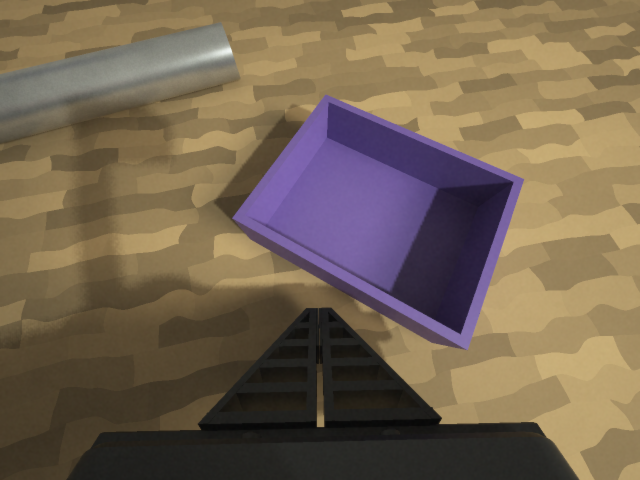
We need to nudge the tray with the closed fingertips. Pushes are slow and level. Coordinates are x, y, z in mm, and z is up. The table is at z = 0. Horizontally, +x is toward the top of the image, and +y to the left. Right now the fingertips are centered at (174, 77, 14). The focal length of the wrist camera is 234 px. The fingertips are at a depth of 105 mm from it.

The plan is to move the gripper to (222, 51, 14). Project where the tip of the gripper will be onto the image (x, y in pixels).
(369, 219)

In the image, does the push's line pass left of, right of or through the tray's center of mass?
Through it

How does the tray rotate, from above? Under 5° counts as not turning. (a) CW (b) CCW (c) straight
c

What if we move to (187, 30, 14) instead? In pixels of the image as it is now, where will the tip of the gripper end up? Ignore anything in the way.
(421, 287)

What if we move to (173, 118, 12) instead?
(230, 319)

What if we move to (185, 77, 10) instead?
(318, 293)

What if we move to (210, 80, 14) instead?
(312, 241)
